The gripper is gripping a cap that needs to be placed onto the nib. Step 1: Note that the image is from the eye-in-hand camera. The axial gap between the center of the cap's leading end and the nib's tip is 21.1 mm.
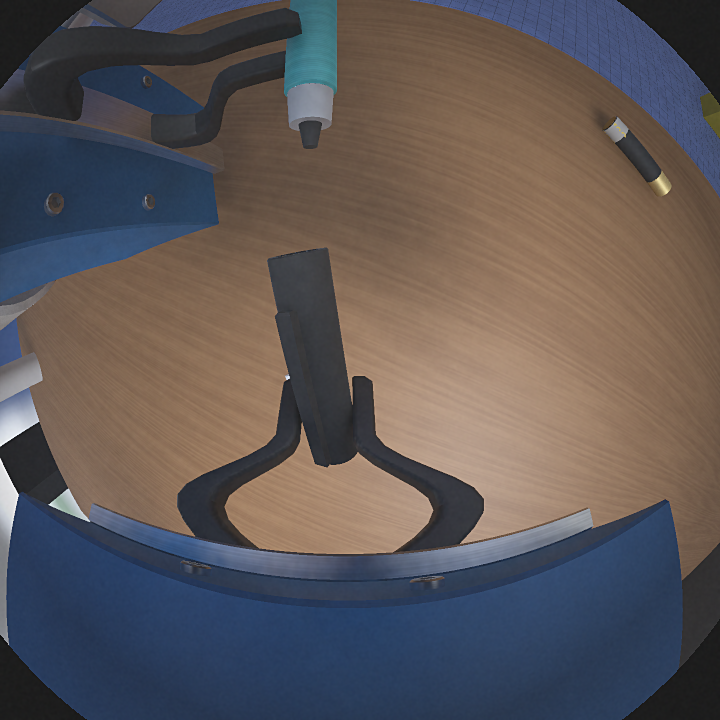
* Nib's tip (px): (310,147)
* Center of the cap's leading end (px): (297,252)
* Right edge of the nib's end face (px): (317,146)
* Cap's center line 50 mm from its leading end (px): (333,434)
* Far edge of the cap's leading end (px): (298,251)
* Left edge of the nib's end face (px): (303,147)
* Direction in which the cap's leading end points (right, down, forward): [-0.13, -0.89, -0.44]
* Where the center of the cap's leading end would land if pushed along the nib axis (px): (294,160)
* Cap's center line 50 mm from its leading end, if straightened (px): (314,434)
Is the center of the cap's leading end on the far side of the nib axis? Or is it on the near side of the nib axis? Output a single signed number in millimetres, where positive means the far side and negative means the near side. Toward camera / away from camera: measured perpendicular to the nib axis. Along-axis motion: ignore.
+8.9
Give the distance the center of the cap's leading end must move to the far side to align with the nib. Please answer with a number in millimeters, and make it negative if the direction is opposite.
-8.9
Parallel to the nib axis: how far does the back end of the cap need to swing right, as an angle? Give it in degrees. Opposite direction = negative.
-6
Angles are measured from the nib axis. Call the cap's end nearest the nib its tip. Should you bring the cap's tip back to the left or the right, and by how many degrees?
The right, 6°
